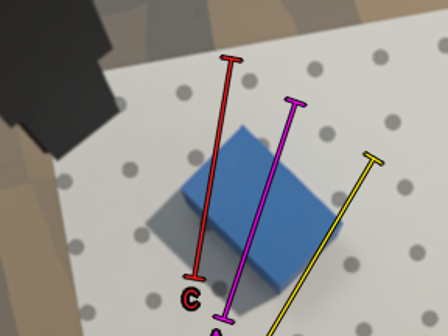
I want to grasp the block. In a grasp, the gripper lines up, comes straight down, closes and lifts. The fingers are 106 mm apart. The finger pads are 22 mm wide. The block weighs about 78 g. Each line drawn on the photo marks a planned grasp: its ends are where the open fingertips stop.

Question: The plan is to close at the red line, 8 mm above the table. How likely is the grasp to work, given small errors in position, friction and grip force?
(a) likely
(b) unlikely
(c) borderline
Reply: b
